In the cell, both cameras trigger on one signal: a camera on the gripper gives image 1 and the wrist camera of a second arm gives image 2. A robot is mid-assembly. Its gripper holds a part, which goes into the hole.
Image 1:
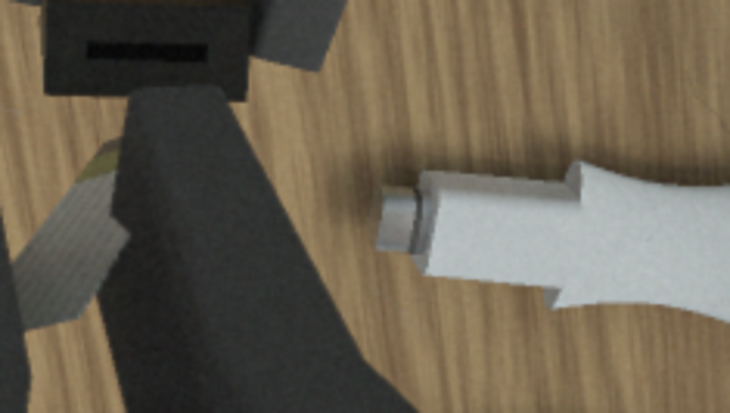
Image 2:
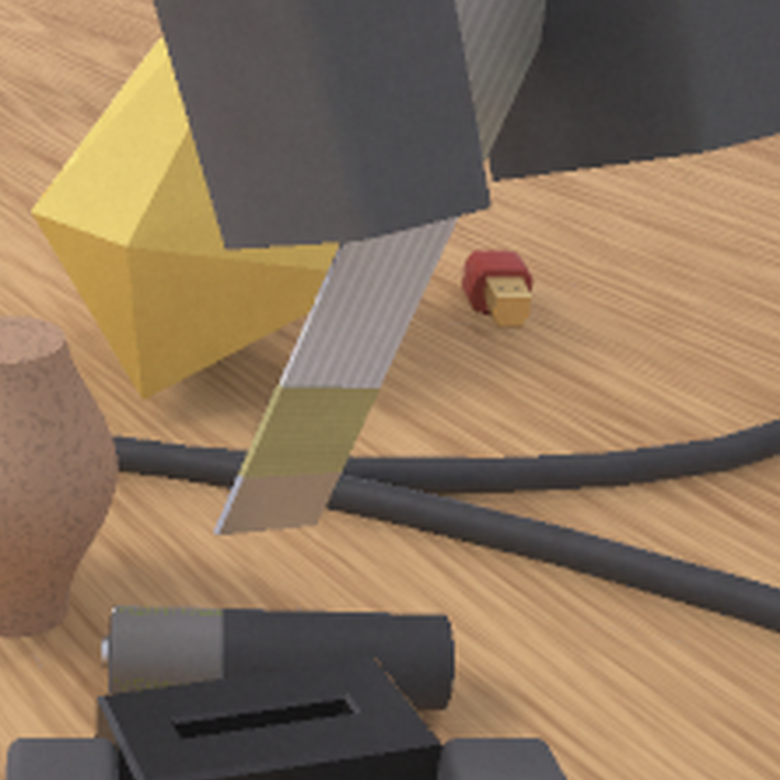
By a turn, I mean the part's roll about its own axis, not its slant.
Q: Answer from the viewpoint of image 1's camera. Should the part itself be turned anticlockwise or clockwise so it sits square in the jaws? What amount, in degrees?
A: 28° clockwise
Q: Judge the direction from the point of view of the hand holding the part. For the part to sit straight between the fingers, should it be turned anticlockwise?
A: No
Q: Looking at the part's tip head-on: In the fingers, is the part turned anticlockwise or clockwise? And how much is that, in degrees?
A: 28° clockwise
